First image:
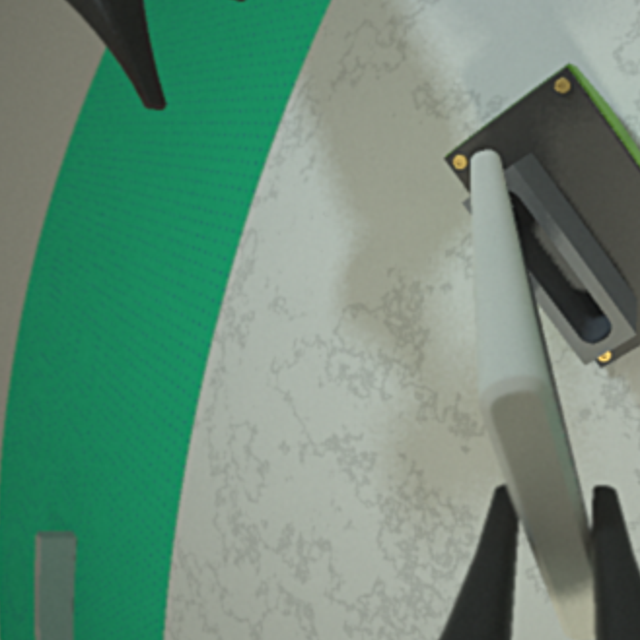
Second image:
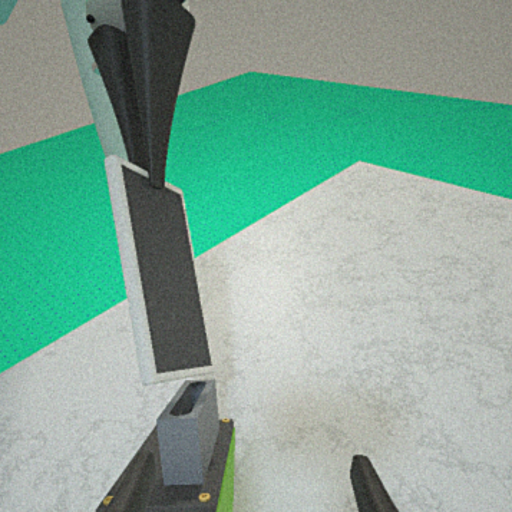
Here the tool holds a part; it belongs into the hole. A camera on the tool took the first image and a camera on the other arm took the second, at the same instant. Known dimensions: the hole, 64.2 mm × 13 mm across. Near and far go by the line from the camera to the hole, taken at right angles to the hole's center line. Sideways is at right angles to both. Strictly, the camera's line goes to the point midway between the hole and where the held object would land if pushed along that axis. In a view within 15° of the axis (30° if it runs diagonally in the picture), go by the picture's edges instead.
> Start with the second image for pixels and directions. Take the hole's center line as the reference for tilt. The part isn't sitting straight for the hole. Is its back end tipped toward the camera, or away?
Away
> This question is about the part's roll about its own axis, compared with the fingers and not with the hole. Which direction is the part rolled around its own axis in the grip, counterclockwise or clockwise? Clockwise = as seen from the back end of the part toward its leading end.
counterclockwise
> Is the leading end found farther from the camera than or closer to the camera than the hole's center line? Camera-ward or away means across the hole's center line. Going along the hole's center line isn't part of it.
closer
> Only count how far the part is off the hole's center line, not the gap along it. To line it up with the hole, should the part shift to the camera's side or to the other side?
the other side
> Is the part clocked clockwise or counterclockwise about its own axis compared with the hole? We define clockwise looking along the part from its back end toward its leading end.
clockwise
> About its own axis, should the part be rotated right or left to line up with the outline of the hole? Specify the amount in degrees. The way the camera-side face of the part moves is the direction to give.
24° right
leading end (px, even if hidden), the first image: [505, 240]
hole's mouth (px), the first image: [550, 269]
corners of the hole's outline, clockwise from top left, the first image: [480, 206], [510, 184], [617, 330], [587, 349]
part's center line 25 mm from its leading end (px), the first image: [511, 271]
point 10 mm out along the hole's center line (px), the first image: [546, 277]
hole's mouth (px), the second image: [190, 396]
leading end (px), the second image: [182, 378]
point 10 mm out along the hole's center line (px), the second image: [188, 381]
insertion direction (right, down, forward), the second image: [0.07, 0.98, 0.19]
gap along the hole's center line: 17.2 mm
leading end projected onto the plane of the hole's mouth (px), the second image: [185, 406]
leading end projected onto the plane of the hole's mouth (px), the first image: [515, 228]
